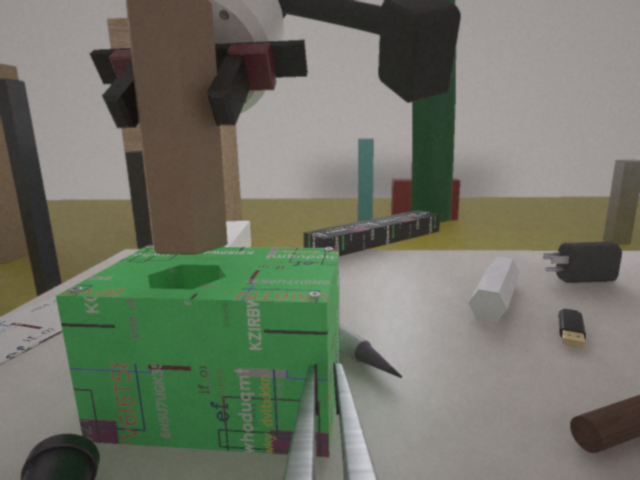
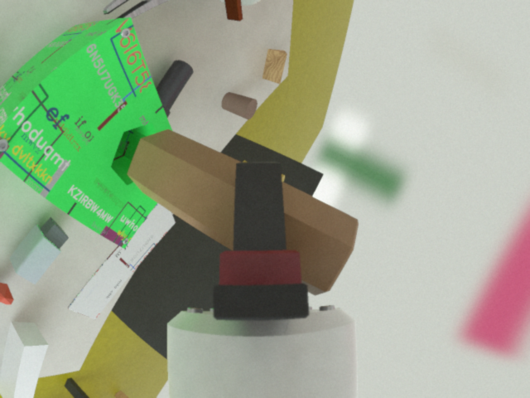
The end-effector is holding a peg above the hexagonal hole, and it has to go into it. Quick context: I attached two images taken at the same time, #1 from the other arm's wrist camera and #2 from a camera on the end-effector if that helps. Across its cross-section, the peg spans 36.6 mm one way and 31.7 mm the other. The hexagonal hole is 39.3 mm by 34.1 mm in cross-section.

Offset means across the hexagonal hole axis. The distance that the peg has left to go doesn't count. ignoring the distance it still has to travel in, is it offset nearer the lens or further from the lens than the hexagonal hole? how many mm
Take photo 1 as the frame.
nearer the lens, 1.7 mm

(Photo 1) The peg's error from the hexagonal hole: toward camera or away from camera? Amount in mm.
Toward camera, 1.7 mm.

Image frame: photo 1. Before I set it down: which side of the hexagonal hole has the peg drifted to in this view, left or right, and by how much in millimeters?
Right, 2.9 millimeters

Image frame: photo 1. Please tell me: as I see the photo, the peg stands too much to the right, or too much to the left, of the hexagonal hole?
Too much to the right

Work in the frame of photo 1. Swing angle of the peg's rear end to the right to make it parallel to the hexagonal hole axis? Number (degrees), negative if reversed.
-1

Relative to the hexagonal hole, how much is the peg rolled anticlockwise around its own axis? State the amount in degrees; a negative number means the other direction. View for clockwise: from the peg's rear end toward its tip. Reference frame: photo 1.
0

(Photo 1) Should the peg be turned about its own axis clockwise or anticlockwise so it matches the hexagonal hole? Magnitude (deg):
0 degrees

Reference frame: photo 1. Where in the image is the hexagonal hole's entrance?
(186, 275)

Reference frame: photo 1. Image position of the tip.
(190, 245)

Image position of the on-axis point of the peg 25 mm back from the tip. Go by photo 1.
(185, 192)

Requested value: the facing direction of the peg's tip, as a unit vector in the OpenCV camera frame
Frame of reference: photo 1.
[0.01, 0.97, 0.26]

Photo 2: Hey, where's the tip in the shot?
(153, 160)

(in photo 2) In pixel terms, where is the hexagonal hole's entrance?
(138, 154)

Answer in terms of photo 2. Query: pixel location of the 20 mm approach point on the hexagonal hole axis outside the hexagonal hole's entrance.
(160, 167)

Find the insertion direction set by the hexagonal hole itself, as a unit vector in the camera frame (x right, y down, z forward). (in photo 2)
[-0.87, -0.45, 0.22]

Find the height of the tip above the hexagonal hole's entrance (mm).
15.2

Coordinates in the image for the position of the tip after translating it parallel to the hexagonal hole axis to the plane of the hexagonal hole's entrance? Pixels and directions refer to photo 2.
(136, 150)

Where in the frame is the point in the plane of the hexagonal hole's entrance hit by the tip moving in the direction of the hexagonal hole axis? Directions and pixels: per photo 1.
(193, 276)
